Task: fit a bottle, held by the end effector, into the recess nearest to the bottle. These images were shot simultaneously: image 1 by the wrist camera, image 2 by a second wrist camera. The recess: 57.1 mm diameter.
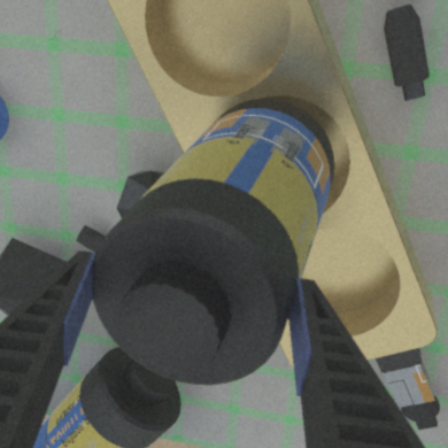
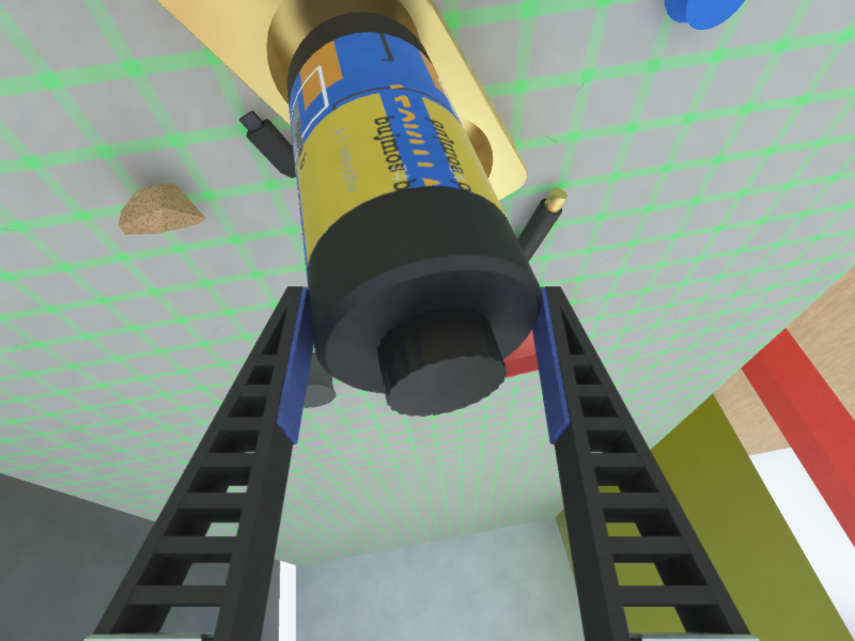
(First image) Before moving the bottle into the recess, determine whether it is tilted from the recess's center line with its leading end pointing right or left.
right
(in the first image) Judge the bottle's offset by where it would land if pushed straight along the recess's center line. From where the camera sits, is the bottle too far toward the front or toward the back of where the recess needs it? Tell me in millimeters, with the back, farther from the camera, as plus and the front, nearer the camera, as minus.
-3 mm
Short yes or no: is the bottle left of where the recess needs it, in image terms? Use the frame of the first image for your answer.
Yes
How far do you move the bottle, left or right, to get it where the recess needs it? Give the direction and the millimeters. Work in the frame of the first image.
5 mm right
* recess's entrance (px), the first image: (279, 164)
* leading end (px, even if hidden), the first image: (266, 164)
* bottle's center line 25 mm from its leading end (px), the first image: (253, 187)
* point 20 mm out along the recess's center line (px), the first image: (273, 182)
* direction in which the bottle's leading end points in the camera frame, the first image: [0.31, -0.48, 0.82]
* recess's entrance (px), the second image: (347, 64)
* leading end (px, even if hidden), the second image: (362, 92)
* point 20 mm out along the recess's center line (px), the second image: (350, 93)
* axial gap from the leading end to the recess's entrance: 13 mm
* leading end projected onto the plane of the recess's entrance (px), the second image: (360, 74)
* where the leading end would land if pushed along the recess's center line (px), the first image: (271, 153)
